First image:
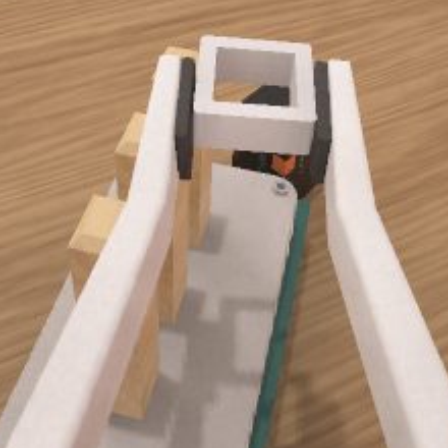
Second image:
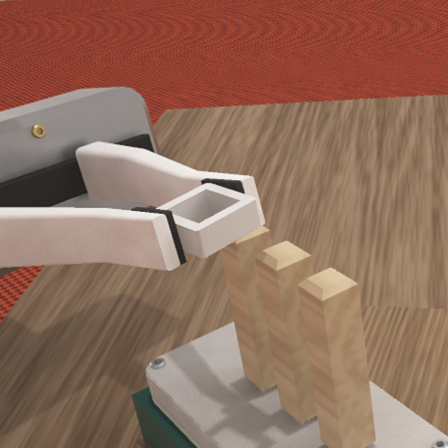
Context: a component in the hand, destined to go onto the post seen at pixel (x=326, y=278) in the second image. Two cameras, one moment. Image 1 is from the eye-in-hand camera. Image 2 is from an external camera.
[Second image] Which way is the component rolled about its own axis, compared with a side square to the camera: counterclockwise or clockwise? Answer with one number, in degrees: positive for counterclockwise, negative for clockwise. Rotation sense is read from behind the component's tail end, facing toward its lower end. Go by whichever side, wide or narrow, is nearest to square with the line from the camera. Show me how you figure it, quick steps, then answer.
Across its lower end, its midline runs from (178, 249) to (237, 216)
Square to the camera, that would run from (170, 241) to (246, 224)
So it's rolled about 34° counterclockwise
Answer: +34
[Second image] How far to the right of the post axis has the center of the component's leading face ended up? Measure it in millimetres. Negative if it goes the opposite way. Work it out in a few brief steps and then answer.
Lower end at (209, 232), post at (326, 278)
Gap along the axis ≈ 13.2 mm
Pushed straight on, it lands at (217, 273)
Its miss has a component of 107.4 px left
Scale that way ≈ 3.57 px/mm
Offset = 107.4 / 3.57 = 30.1 mm
Answer: -30.1
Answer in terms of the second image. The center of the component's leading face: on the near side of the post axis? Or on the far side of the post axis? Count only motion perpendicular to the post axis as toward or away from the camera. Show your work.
The second image: lower end at (209, 232), post at (326, 278)
The first image: lower end at (251, 110), post at (184, 60)
Let g be the gap along the axis, d the offset away from the second image's camera, and s the offset to the right in the second image
s ≈ -30.1 mm
In the second image it looks 17.2 mm out along the axis: 0.86 g + 0.51 d + 0.04 s = 17.2
In the first image it looks -9.3 mm out along the axis: 0.77 g - 0.47 d + 0.44 s = -9.3
Solving: g = 13.4 mm, d = 13.5 mm
Answer: far side
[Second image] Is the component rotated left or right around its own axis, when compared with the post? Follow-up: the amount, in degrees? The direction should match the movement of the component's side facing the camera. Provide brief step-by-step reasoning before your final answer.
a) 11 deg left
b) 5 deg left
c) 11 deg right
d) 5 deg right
Across its lower end, its midline runs from (178, 249) to (237, 216)
Matched to the post, that would run from (174, 247) to (242, 218)
So it's rolled about 11° right
Answer: c
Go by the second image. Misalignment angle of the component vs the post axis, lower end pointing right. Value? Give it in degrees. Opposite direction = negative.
+2
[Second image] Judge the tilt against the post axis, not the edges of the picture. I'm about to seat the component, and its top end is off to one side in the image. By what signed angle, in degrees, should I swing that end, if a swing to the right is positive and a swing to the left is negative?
2°
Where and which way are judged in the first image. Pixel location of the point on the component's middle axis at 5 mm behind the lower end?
(253, 90)
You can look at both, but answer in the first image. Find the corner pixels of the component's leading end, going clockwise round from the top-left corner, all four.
(199, 69), (304, 77), (310, 156), (190, 147)
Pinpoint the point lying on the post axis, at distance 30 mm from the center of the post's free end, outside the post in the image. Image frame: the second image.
(314, 181)
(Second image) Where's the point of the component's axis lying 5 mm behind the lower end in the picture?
(205, 217)
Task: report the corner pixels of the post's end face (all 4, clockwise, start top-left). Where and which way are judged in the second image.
(306, 278), (330, 267), (347, 277), (323, 289)
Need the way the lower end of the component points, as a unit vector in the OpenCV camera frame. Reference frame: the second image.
[0.08, 0.88, 0.47]
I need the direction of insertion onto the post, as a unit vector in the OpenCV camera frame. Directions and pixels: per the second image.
[0.05, 0.89, 0.46]
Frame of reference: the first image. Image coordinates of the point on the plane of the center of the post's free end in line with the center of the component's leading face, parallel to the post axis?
(247, 158)
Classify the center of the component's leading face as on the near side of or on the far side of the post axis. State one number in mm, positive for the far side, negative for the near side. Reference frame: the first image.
-29.7
